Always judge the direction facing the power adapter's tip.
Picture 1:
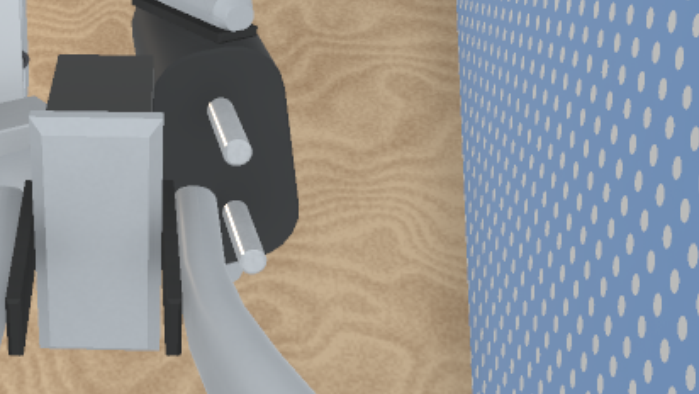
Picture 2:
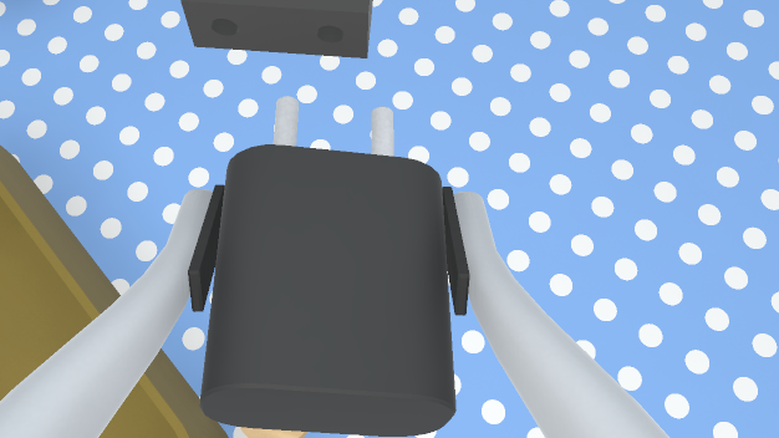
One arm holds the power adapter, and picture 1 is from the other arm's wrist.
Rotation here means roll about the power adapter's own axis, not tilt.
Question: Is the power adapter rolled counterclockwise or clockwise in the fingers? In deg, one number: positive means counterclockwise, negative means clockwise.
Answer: +9.4
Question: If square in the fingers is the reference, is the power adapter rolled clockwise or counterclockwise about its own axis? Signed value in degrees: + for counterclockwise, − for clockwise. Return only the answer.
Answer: +9.4
